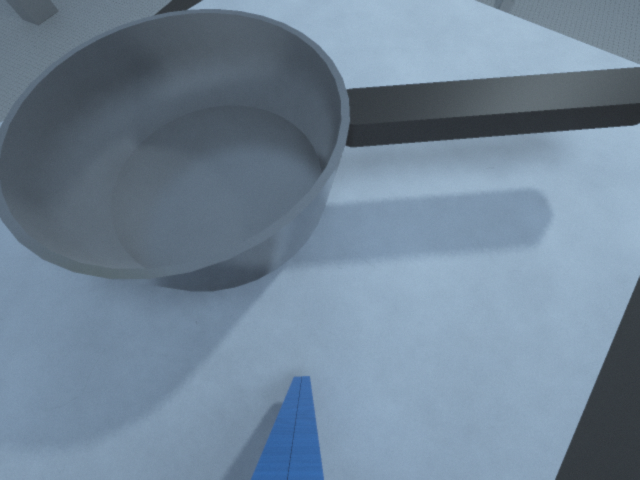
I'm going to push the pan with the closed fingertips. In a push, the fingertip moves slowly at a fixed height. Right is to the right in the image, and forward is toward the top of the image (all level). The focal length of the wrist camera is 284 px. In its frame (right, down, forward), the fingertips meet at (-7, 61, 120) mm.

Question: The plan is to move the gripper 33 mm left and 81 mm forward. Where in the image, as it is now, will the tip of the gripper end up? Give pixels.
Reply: (244, 215)

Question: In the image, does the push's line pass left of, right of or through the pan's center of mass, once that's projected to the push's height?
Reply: Through it

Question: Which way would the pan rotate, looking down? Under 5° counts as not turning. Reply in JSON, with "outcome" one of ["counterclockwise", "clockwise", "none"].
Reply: {"outcome": "none"}
